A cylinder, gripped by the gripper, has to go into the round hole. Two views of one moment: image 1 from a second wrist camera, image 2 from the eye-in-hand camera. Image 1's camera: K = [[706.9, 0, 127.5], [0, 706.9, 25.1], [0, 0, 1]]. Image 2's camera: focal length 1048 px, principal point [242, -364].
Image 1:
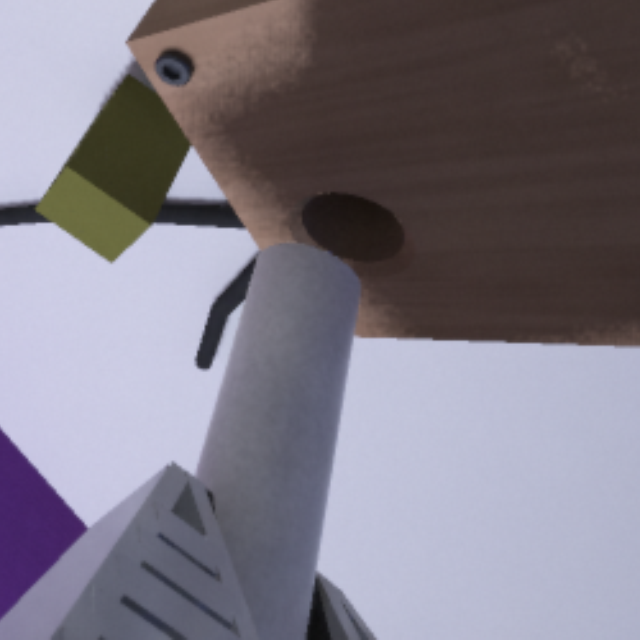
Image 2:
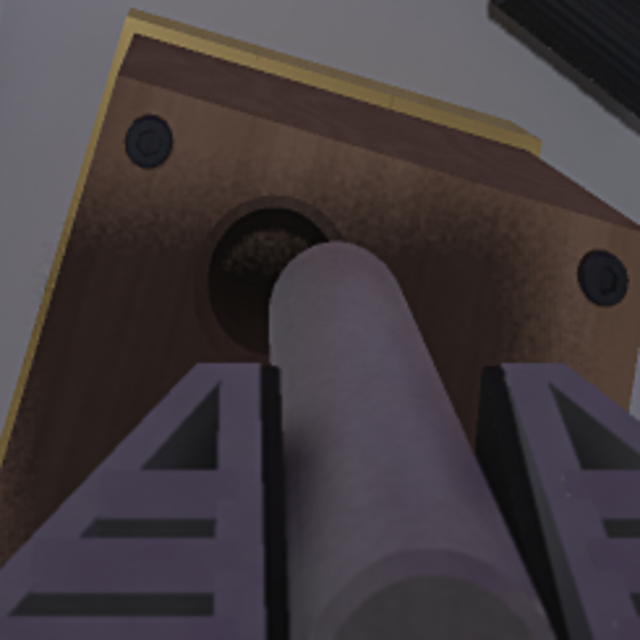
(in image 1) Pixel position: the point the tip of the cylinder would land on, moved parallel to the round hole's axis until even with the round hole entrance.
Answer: [324, 213]
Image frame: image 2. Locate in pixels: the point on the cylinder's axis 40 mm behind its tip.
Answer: [391, 538]
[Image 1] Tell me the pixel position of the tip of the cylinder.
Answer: [308, 271]
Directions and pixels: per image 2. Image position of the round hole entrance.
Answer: [274, 285]
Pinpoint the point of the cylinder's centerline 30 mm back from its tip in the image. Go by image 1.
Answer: [253, 518]
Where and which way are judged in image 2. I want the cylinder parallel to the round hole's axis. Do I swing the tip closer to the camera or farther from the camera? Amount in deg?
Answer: Closer, 2°
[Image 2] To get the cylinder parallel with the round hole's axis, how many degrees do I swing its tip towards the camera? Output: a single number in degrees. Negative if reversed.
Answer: 2
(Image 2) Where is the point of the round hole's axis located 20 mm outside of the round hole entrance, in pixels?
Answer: [293, 360]
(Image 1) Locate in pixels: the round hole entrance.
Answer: [349, 236]
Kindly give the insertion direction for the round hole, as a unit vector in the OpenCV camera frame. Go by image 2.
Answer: [-0.06, 0.26, 0.96]
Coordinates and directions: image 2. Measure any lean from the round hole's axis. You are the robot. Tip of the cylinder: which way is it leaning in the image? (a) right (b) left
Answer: a
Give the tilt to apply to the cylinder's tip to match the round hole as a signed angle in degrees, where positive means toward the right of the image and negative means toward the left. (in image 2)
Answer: -3°
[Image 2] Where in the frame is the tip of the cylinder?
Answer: [336, 316]
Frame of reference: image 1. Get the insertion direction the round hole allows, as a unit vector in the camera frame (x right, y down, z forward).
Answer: [0.40, -0.56, 0.72]
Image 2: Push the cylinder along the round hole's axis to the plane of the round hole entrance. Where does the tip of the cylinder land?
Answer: [323, 281]
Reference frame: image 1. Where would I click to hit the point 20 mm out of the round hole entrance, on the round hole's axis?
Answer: [321, 361]
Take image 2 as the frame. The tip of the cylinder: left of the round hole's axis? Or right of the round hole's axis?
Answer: Right
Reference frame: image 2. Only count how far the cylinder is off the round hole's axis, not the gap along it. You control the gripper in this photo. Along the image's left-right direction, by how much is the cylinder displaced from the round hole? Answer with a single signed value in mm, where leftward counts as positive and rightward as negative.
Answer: -5.1 mm
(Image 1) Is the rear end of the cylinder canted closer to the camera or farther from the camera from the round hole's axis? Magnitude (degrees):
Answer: Farther, 3°
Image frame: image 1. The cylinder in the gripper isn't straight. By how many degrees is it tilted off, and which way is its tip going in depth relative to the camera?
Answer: 3°, tip toward the camera
